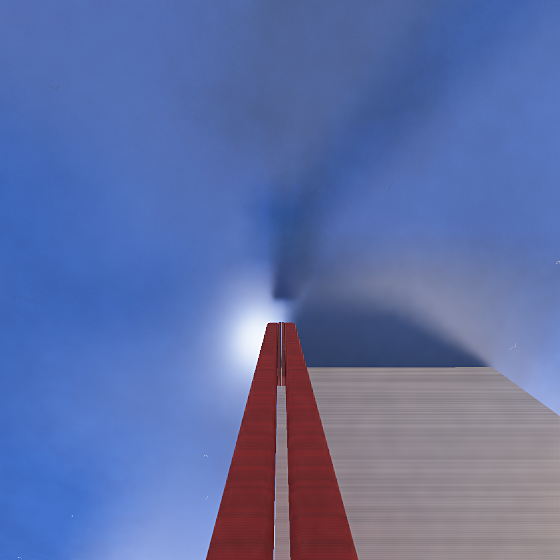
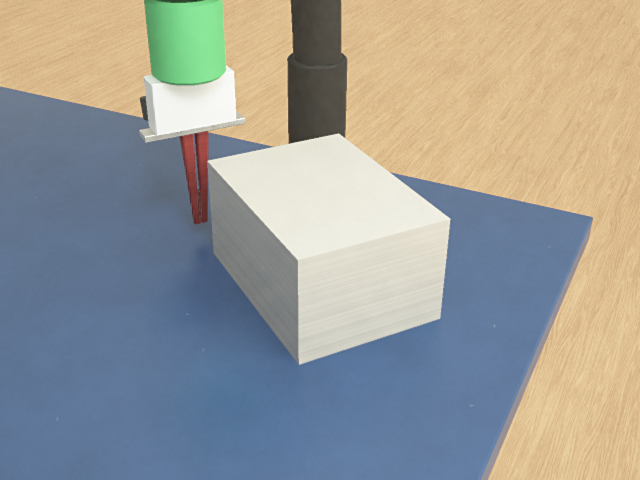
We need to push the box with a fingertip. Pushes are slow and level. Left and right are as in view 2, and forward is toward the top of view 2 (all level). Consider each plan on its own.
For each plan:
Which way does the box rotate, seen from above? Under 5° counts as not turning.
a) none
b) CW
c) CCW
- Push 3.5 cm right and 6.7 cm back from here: c
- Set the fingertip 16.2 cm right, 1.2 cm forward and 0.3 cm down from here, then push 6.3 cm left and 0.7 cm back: c
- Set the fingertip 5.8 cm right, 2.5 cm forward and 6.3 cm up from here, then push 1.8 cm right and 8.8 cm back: c
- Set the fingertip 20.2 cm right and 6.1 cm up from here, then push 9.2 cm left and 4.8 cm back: c
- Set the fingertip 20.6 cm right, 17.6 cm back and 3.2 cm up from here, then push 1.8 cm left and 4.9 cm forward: c
